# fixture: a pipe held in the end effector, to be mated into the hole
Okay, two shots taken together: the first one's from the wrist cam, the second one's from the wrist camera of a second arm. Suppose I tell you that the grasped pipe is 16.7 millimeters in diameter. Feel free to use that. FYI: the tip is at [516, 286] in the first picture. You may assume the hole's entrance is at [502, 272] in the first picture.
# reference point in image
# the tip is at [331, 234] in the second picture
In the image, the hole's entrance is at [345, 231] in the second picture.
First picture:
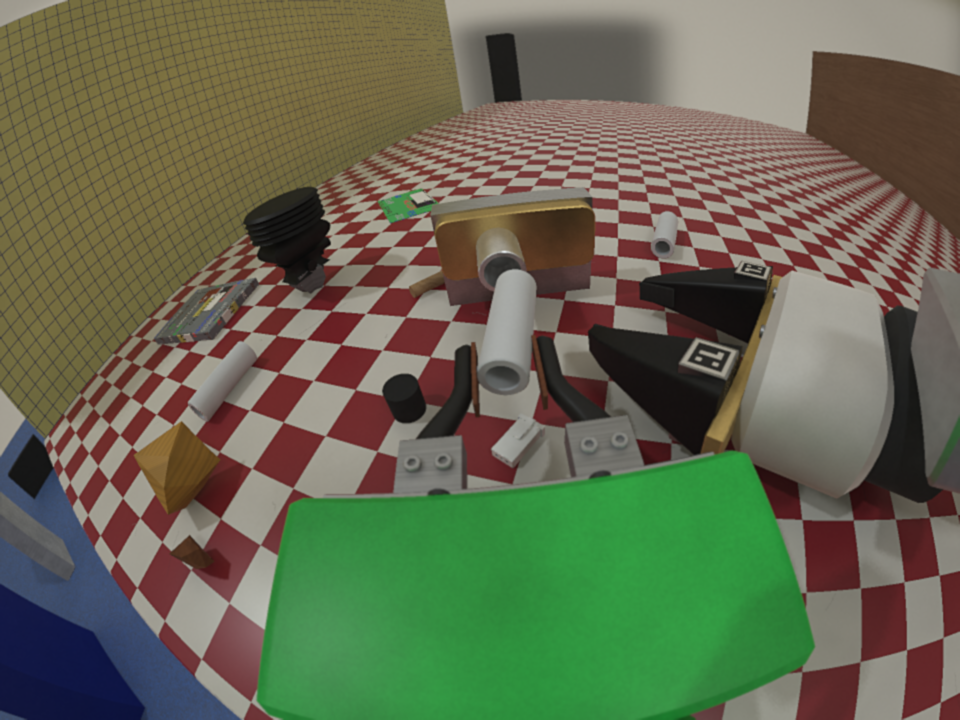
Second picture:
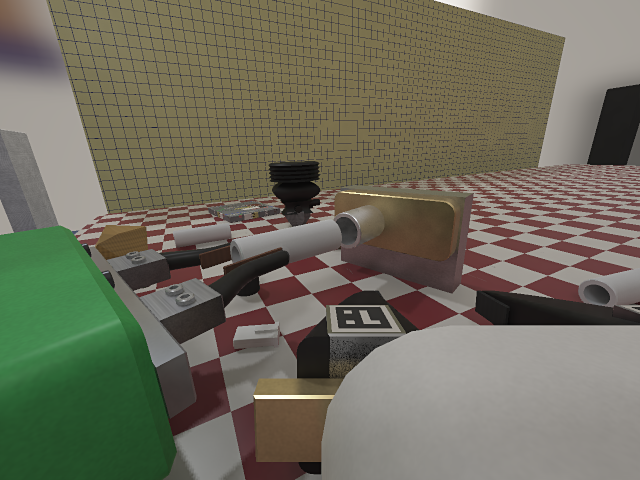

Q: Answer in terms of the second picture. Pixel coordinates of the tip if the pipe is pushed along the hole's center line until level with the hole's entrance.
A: [351, 227]

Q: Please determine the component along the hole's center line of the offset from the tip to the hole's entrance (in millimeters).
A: 18 mm

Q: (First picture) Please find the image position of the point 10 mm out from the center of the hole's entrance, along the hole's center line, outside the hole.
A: [505, 284]

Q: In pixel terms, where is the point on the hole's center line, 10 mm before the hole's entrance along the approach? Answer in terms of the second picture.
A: [334, 235]

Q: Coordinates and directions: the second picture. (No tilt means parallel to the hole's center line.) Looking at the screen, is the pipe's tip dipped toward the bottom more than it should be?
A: Yes

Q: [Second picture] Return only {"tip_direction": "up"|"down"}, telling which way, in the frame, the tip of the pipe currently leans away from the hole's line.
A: {"tip_direction": "down"}

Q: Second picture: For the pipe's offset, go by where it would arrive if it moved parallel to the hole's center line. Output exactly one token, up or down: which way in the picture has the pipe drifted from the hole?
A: up

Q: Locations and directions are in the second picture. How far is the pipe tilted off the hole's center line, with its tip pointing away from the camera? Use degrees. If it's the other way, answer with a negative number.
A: -10.3

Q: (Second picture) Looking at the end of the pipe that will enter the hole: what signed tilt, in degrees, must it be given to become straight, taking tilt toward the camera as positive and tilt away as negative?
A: -10.3°

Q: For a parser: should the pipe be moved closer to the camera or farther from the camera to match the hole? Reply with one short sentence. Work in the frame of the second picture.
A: It should be moved farther from the camera.

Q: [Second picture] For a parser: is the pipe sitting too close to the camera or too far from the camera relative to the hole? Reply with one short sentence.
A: It is too close to the camera.

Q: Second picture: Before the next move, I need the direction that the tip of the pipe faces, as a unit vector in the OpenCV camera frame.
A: [0.80, -0.21, 0.56]

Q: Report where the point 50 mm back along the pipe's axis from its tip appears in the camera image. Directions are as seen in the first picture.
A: [503, 374]

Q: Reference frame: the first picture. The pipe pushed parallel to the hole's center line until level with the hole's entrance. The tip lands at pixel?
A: [511, 266]
